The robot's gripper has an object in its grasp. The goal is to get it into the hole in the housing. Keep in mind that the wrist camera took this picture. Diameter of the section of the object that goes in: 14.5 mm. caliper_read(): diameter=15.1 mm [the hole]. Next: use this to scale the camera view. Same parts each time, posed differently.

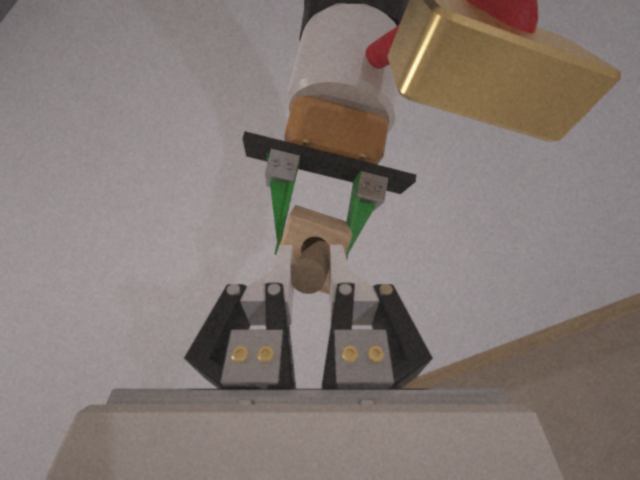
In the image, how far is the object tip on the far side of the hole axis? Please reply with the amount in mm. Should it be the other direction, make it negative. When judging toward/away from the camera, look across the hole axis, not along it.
0.2
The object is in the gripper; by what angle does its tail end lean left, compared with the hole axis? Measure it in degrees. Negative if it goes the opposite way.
9.6
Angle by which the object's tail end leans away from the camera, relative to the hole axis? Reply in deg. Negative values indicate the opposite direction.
0.3
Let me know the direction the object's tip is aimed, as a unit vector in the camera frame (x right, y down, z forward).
[0.17, -0.24, 0.96]

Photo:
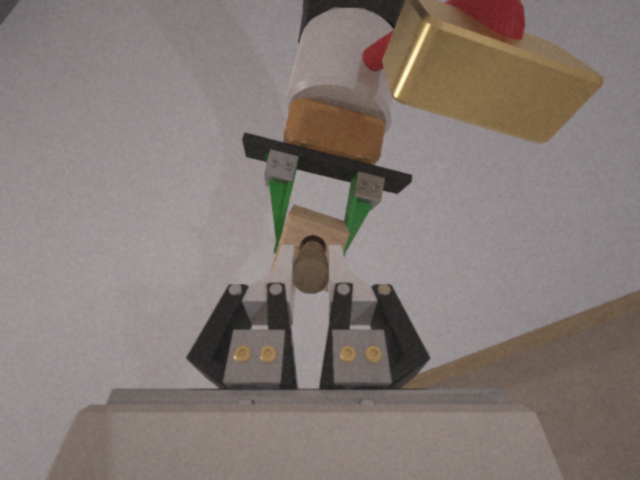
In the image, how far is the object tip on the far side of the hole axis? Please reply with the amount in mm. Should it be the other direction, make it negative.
0.0
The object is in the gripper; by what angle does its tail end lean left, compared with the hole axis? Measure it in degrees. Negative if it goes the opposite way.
0.0
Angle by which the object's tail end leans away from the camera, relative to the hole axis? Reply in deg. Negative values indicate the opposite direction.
0.0
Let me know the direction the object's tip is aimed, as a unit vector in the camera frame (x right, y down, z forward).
[0.00, -0.24, 0.97]

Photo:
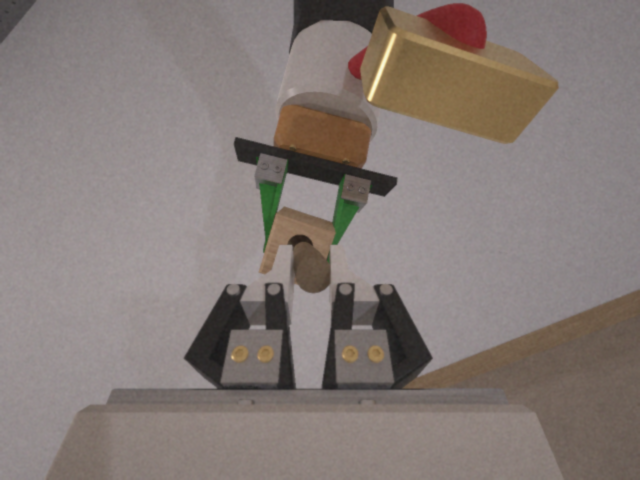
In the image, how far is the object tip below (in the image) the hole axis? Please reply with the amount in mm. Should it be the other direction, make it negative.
-0.2
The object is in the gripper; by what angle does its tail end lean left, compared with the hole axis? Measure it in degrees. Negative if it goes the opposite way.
-10.2
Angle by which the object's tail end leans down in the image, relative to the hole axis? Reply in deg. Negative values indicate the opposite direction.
0.4
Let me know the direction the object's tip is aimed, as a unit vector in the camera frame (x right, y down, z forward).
[-0.18, -0.21, 0.96]

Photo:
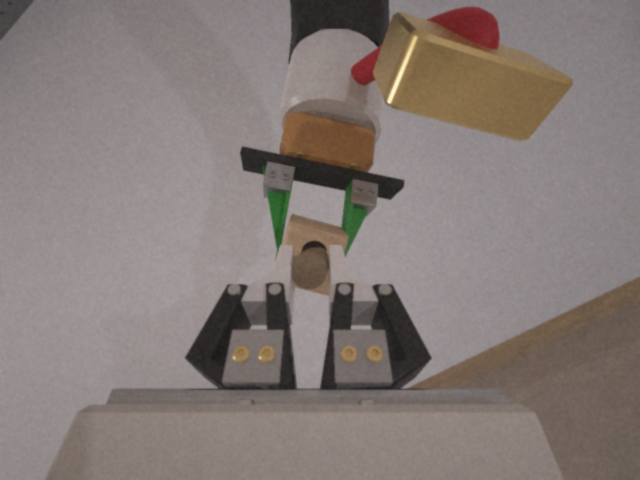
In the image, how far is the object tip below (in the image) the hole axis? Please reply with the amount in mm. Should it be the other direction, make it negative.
-0.2
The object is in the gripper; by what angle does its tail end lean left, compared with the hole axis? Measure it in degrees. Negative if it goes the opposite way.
8.3
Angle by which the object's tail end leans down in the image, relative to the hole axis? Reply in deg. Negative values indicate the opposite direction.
-6.2
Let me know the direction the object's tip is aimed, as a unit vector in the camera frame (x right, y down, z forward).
[0.10, -0.07, 0.99]

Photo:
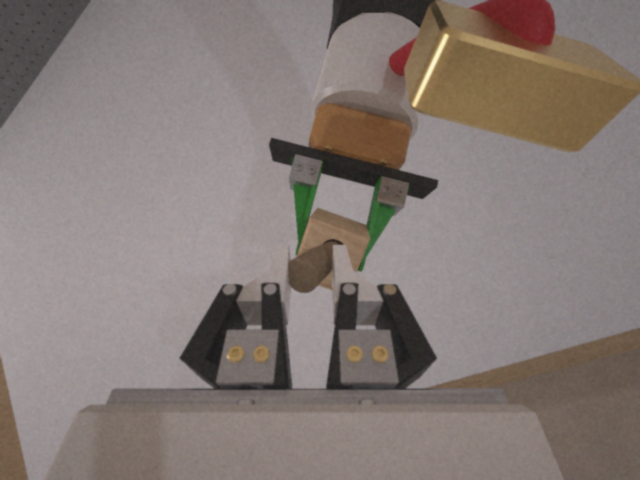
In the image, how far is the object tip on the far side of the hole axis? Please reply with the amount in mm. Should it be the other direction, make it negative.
-2.8
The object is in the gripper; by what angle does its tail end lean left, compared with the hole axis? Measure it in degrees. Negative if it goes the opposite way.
16.3
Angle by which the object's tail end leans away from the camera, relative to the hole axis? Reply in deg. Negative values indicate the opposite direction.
3.5
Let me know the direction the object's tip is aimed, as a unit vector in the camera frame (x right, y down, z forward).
[0.39, -0.22, 0.89]

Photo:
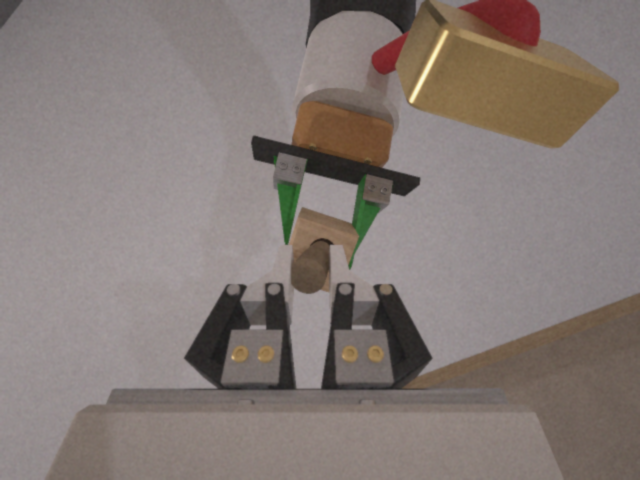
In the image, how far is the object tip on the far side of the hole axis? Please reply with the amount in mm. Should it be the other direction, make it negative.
-1.7
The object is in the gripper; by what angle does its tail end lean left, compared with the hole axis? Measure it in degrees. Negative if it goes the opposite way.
9.2
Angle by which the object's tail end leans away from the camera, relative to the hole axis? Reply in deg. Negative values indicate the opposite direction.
-0.3
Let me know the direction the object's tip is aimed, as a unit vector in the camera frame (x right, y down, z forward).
[0.16, -0.23, 0.96]

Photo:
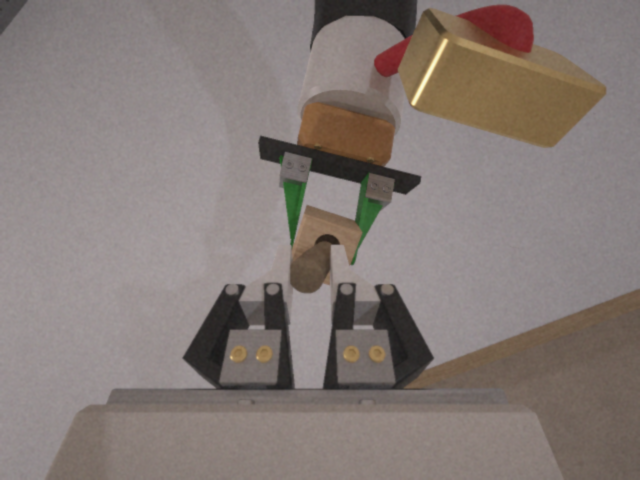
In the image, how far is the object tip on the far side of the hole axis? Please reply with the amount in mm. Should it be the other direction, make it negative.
-1.2
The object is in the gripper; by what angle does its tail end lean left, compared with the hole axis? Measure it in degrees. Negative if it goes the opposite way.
13.9
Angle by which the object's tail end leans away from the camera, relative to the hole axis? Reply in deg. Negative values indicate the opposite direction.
-1.3
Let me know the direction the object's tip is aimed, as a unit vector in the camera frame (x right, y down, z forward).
[0.24, -0.23, 0.94]
